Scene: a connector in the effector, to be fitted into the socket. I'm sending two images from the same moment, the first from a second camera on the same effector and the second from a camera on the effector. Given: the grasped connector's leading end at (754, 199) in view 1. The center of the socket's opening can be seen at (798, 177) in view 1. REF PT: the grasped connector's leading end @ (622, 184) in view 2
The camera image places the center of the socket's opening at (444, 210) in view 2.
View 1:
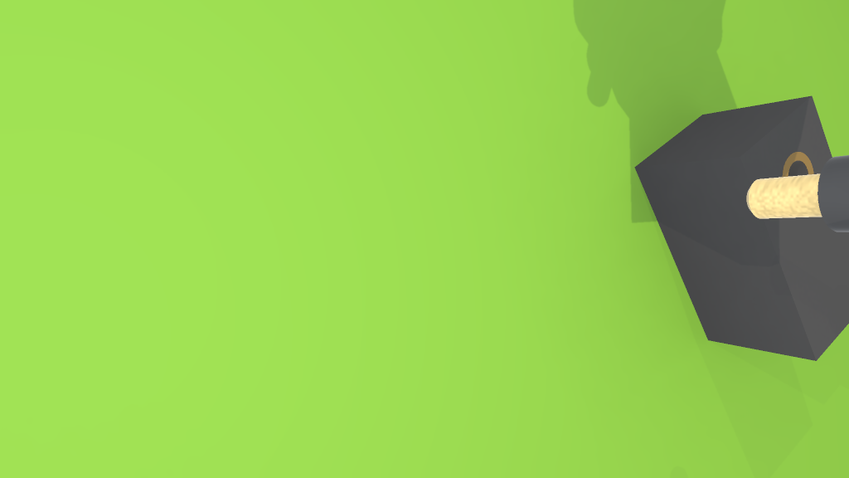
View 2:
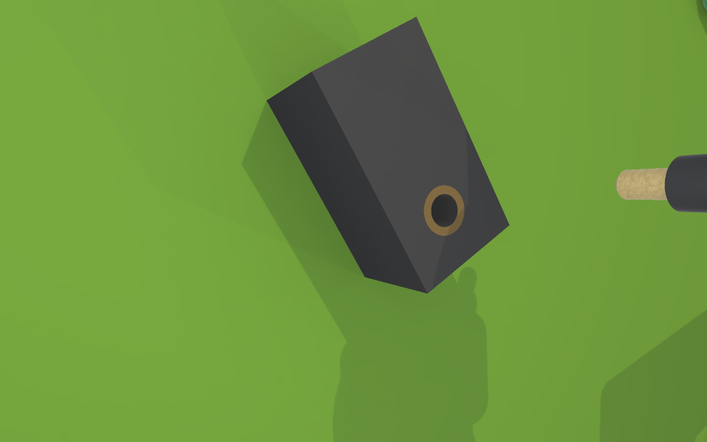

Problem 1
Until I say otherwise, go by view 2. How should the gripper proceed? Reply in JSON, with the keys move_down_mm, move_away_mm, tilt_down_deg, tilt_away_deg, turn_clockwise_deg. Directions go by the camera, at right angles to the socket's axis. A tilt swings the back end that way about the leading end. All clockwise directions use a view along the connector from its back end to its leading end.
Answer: {"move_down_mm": 4.0, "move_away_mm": -31.3, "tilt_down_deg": -1, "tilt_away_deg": 3, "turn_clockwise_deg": 0}
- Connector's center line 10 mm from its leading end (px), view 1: (830, 194)
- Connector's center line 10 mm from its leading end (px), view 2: (676, 183)
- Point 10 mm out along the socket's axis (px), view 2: (482, 210)
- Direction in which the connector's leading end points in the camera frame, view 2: [-0.42, -0.05, 0.91]
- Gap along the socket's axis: 13.4 mm
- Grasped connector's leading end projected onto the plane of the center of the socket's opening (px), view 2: (562, 187)
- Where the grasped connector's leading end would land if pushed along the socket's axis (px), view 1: (676, 201)

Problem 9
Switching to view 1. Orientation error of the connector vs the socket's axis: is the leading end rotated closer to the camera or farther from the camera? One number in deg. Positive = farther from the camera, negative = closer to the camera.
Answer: -3

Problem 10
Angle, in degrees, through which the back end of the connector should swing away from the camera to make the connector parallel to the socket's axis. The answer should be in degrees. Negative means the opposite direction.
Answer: -3

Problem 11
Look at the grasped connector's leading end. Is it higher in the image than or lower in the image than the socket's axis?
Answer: Lower

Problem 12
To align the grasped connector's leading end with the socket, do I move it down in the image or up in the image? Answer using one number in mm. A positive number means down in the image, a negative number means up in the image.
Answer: -3.1
